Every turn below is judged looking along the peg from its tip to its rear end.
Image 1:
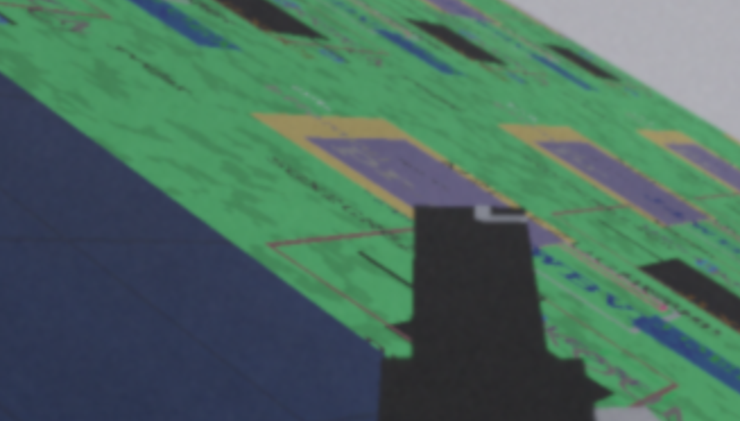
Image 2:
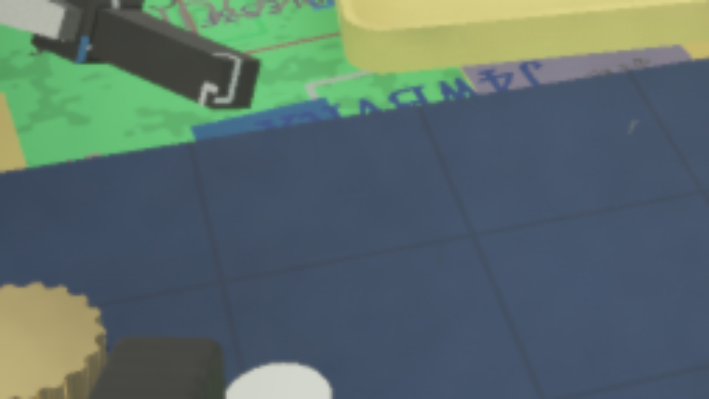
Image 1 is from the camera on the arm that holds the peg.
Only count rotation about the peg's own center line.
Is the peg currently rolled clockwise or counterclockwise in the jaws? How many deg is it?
5° counterclockwise
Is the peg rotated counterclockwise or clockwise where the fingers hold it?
Counterclockwise
